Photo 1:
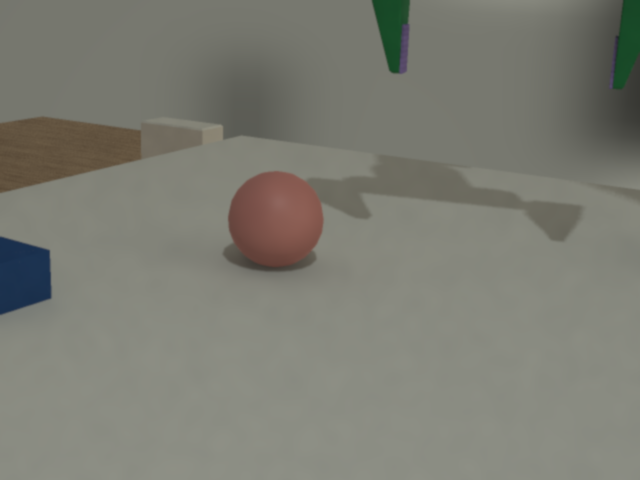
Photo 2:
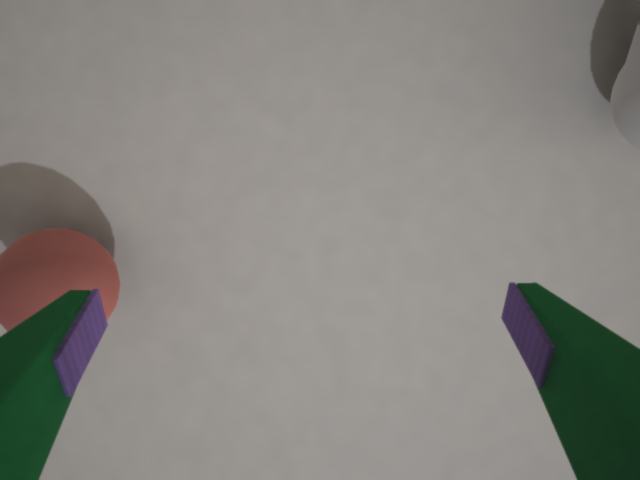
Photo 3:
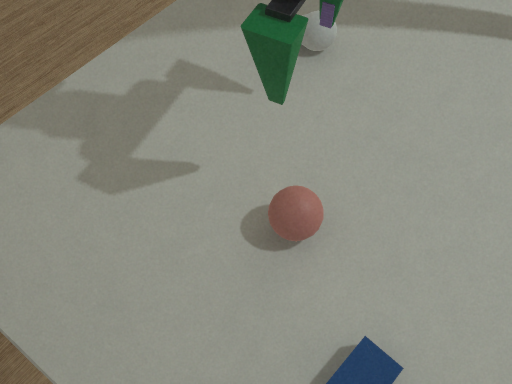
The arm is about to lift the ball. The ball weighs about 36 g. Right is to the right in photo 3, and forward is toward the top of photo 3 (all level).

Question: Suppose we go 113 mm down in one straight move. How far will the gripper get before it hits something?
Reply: About 98 mm
